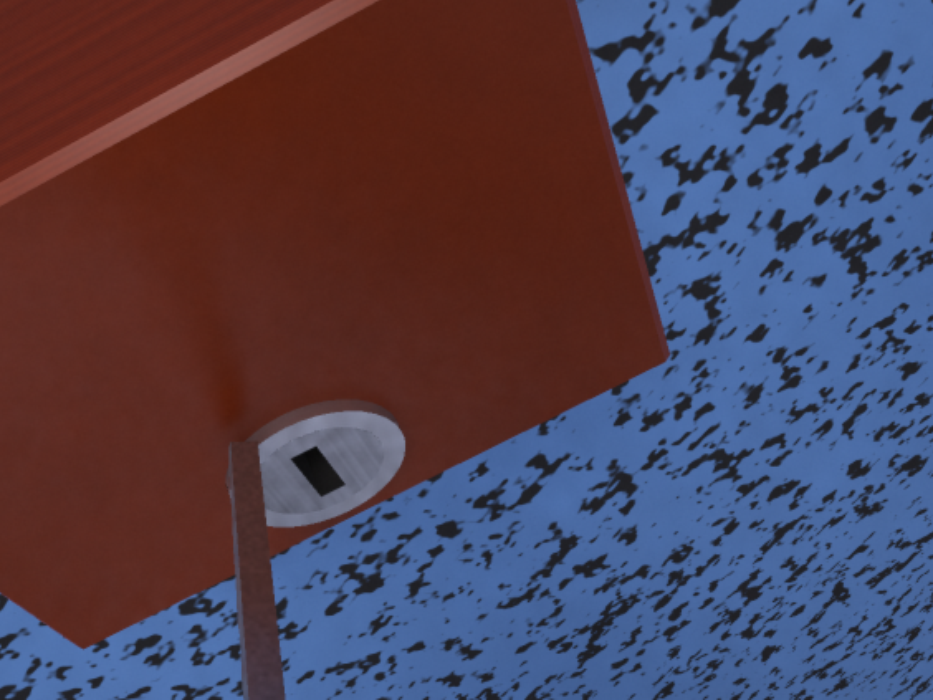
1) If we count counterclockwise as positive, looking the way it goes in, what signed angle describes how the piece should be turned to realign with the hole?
27°
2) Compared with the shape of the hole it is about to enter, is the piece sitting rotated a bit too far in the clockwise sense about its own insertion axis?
Yes
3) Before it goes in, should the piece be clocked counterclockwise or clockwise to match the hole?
counterclockwise
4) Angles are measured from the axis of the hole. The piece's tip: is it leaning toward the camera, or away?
away
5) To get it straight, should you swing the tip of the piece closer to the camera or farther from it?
closer
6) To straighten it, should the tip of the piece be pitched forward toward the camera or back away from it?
The tip should be pitched forward toward the camera.
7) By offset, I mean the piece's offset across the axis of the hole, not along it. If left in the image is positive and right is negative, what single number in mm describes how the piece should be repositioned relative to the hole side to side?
-7.1 mm
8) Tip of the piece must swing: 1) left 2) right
1
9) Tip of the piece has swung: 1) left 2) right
2
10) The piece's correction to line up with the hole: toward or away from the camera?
Away
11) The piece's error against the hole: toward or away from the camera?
Toward
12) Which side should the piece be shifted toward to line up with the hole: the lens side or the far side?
the far side
